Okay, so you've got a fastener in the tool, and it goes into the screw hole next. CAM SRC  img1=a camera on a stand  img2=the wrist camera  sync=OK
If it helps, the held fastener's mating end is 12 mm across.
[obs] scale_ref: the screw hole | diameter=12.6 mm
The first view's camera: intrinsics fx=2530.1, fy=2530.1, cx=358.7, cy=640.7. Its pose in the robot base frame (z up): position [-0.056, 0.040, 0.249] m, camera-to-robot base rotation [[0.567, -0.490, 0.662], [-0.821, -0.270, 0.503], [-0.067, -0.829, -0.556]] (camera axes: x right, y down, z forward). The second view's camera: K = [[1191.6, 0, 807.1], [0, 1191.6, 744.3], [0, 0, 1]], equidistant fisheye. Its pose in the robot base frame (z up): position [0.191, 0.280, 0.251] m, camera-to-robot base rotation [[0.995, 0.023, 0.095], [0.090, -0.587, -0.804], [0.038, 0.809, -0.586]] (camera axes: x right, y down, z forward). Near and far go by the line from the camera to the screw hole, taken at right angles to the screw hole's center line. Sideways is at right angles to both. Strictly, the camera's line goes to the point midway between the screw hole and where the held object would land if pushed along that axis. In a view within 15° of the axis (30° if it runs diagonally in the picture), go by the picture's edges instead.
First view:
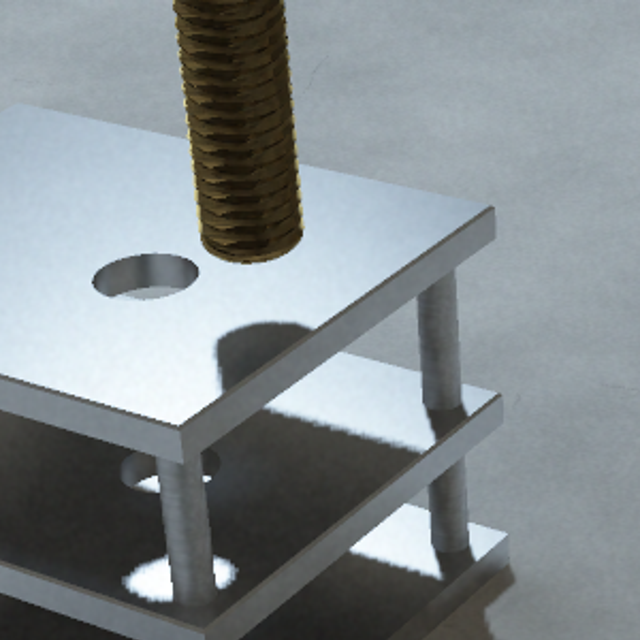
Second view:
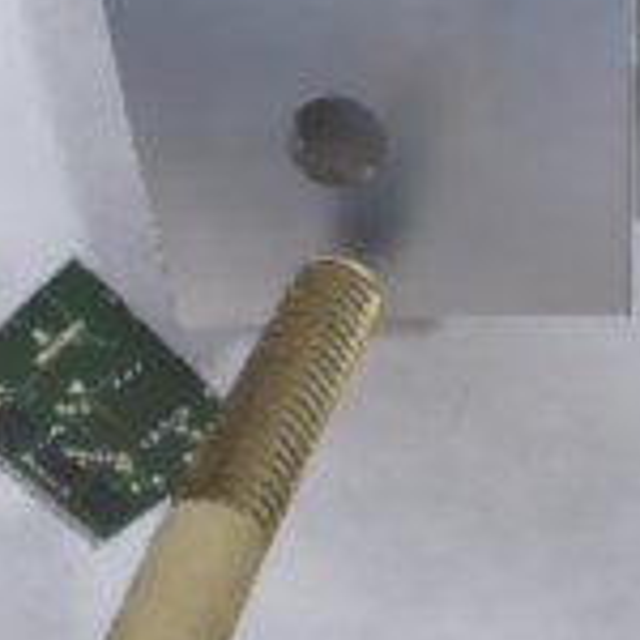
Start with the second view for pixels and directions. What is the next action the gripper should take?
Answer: Swing the fastener's tail end 3° right and 8° towards the camera, pivoting on its leading end. Move the fastener 9 mm left and 13 mm towards the camera. Then push it straight in.
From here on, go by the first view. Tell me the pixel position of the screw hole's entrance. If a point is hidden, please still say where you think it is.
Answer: (145, 276)
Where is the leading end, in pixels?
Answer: (252, 236)
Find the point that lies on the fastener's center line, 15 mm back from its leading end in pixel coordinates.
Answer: (240, 118)
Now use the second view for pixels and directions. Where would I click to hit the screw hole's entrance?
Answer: (336, 143)
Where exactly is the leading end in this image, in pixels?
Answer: (339, 291)
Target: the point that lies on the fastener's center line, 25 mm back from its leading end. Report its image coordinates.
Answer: (263, 435)
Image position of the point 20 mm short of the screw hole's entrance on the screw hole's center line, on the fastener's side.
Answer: (285, 225)
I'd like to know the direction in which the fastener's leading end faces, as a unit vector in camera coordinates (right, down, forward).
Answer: [0.08, -0.85, 0.52]
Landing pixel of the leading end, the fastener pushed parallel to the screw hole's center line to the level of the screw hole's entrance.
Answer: (356, 256)
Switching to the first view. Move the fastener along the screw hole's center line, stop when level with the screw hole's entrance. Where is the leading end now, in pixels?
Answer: (258, 303)
